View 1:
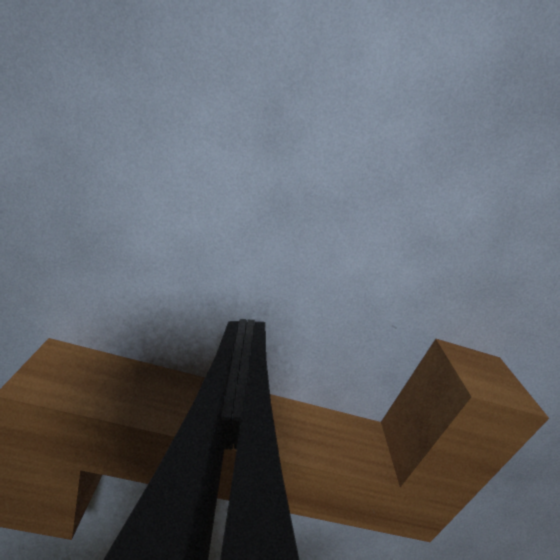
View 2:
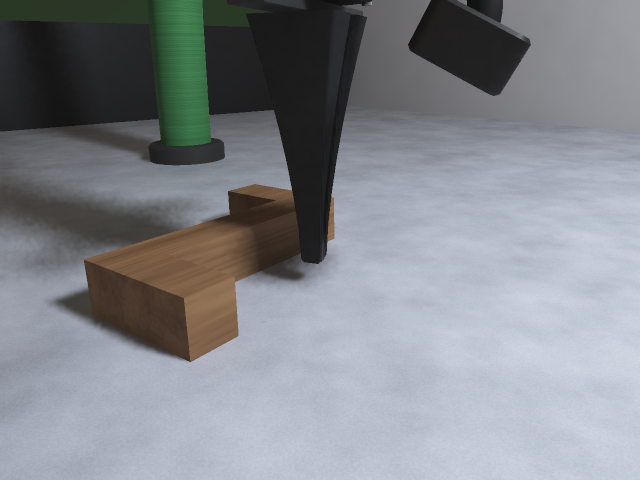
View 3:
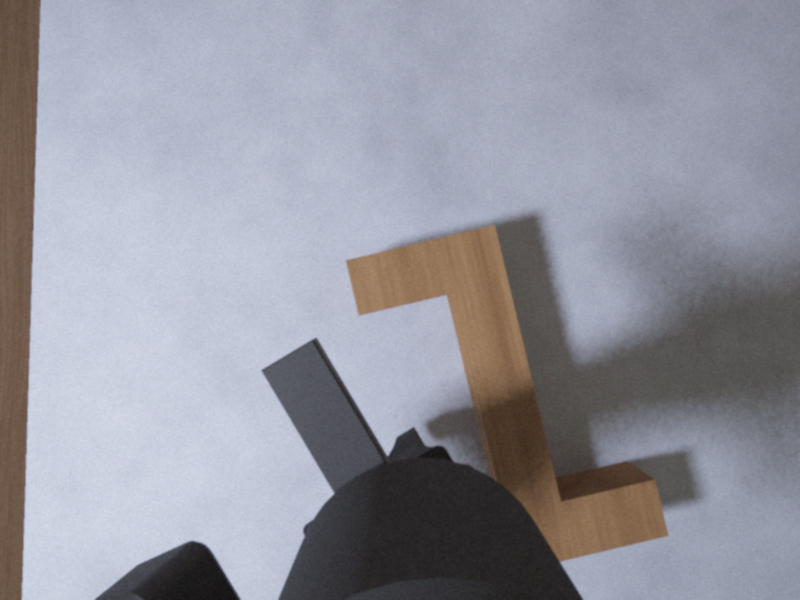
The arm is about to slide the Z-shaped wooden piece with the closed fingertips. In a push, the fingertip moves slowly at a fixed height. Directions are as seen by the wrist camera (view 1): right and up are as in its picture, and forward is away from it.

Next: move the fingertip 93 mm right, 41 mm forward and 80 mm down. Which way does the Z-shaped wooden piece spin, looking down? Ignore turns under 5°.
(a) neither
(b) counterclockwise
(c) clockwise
c

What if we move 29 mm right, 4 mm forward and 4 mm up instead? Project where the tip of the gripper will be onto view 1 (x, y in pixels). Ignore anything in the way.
[336, 319]

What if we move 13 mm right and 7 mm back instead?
[289, 335]

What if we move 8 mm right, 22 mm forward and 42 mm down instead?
[274, 435]

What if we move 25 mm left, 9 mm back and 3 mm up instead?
[158, 326]

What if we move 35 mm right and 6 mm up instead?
[359, 314]

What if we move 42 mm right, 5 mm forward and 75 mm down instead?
[377, 559]
